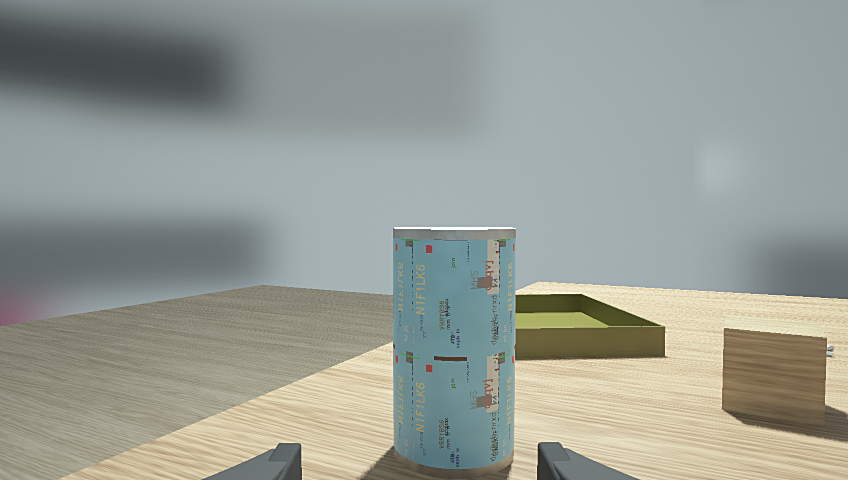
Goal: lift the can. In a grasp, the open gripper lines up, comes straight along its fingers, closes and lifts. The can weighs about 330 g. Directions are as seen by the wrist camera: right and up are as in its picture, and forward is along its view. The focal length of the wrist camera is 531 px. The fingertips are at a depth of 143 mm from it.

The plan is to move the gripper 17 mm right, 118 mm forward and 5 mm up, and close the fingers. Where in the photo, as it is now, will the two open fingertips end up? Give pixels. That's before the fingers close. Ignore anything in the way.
[392, 354] and [521, 354]

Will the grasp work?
No

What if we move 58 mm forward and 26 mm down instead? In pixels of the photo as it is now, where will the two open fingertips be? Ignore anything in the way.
[337, 471] and [504, 470]
